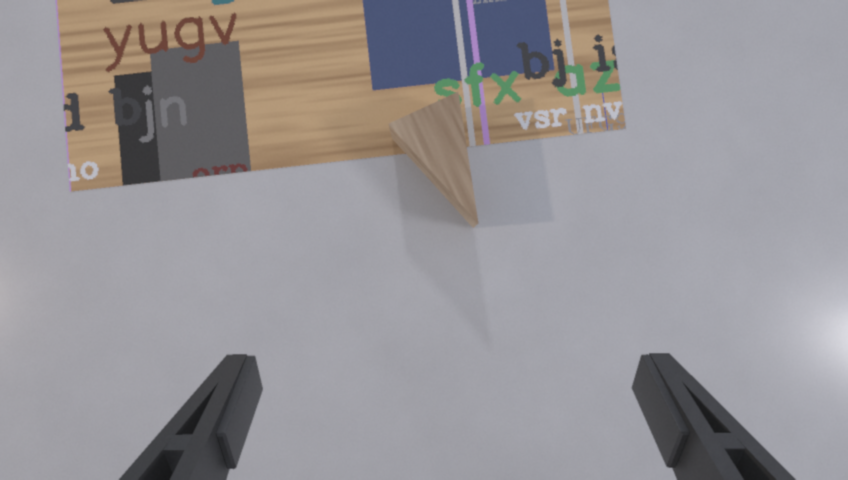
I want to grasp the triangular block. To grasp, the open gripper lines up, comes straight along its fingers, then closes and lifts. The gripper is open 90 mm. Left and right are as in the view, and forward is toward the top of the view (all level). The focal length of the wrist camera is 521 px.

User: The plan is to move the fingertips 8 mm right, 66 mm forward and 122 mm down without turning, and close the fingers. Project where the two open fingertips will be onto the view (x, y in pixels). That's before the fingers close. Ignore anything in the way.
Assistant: (359, 183) and (546, 182)

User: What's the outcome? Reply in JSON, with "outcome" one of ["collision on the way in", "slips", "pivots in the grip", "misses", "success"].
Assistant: {"outcome": "slips"}

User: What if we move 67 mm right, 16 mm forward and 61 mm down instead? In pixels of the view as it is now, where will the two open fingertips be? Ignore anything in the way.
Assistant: (501, 292) and (753, 291)

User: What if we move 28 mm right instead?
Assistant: (375, 371) and (750, 370)
